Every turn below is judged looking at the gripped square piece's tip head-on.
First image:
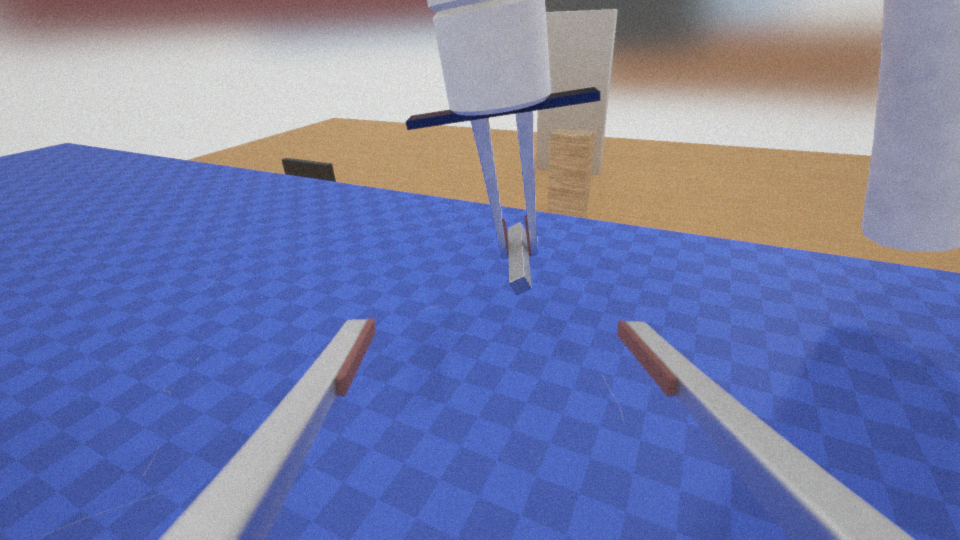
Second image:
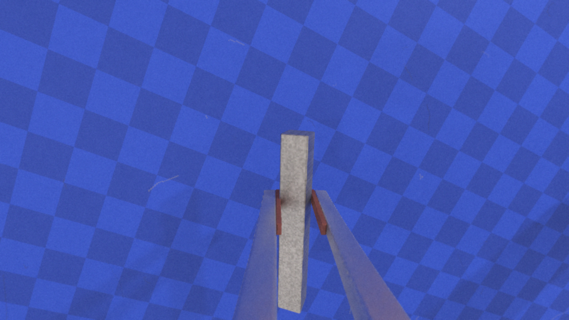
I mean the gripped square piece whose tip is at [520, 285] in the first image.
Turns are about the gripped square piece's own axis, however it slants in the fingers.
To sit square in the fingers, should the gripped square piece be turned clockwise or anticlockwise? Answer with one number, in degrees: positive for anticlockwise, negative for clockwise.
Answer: -21

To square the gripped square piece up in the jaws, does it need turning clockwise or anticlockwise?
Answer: clockwise

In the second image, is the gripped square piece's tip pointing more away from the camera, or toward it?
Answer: away
